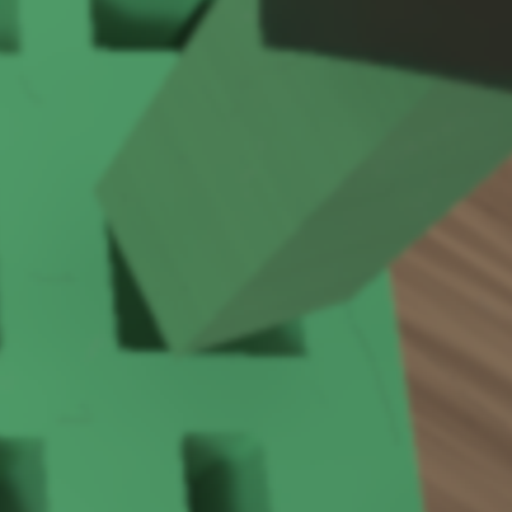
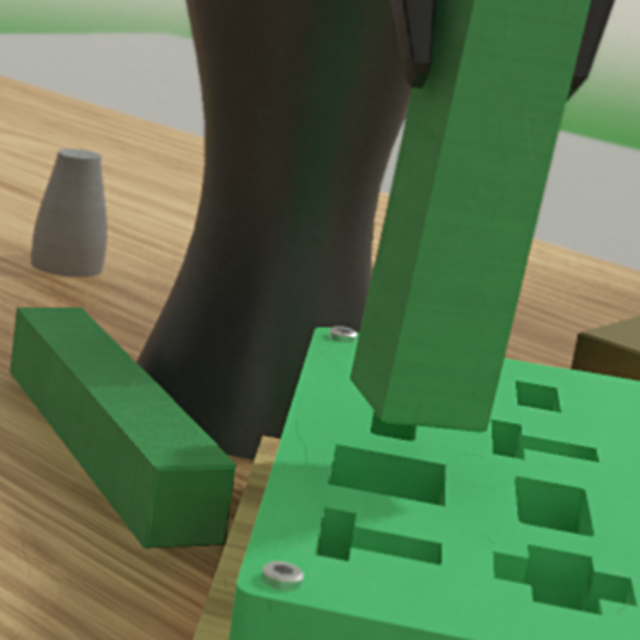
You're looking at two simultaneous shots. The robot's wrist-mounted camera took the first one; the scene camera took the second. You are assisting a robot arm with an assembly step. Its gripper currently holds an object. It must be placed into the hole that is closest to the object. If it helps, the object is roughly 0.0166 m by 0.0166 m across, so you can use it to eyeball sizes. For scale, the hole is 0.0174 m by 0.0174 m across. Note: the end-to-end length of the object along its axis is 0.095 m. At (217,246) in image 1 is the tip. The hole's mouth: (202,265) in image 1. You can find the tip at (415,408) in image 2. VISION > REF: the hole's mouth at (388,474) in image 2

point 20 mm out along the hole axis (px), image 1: (281,186)
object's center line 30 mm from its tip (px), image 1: (334,111)
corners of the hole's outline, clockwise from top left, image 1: (101,176), (285,182), (307,358), (117,350)
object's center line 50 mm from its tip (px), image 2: (488,88)
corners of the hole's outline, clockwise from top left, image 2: (335,443), (446,464), (445,506), (327,484)
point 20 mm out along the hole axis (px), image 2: (409,351)
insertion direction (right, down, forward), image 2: [-0.11, 0.96, 0.24]
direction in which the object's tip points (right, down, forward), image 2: [-0.16, 0.96, 0.25]
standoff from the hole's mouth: 10.6 mm
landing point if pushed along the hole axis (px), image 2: (404,472)
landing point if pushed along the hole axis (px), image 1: (179,285)
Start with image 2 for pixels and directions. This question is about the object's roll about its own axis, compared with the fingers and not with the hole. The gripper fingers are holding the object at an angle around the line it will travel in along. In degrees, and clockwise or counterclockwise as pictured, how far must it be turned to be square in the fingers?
14 degrees, clockwise
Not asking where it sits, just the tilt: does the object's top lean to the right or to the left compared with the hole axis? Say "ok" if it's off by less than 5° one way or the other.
ok
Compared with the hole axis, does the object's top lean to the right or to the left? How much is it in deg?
right, 3°
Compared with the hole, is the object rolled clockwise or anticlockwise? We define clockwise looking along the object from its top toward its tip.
anticlockwise
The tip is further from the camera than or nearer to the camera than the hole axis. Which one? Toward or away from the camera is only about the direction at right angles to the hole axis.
further
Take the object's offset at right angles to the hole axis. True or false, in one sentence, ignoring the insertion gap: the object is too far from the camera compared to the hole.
True, it is too far from the camera.
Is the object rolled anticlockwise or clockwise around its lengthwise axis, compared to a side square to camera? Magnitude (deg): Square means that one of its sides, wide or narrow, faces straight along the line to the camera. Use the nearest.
anticlockwise, 23°
